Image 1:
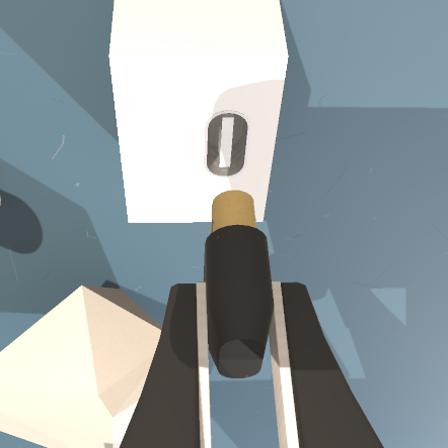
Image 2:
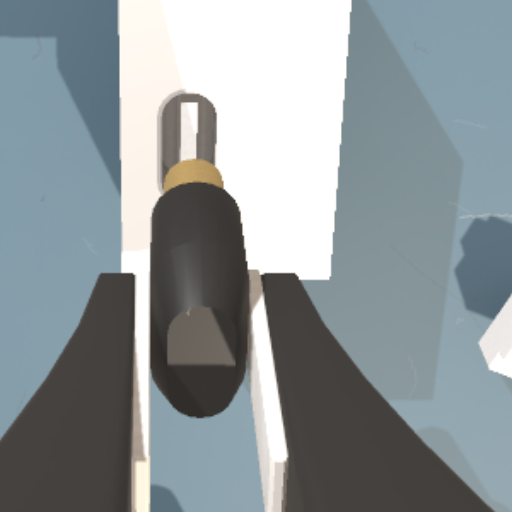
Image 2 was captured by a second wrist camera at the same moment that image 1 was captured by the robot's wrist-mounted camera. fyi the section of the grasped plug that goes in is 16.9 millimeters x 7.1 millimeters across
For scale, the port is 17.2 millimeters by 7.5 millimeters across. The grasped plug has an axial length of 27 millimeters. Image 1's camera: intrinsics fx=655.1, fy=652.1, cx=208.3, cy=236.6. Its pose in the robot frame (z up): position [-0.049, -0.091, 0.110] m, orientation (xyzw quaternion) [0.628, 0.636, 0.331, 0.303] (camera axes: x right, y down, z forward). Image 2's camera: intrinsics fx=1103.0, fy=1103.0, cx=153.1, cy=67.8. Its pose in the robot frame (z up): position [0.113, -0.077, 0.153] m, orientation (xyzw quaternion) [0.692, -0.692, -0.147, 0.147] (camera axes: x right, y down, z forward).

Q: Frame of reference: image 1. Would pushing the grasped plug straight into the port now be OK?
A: Yes. It's lined up and straight, so slide it straight in.
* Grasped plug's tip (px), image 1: [231, 220]
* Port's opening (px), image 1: [226, 146]
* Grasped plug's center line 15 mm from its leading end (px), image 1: [236, 292]
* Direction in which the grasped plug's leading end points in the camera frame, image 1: [-0.03, -0.80, 0.59]
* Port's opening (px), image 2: [188, 149]
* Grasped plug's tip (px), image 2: [193, 219]
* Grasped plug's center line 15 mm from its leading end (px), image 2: [197, 292]
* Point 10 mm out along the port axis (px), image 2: [191, 186]
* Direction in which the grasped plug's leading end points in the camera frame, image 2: [0.00, -0.40, 0.92]
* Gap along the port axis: 18 mm
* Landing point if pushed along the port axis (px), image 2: [188, 148]
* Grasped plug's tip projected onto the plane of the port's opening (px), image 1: [226, 146]
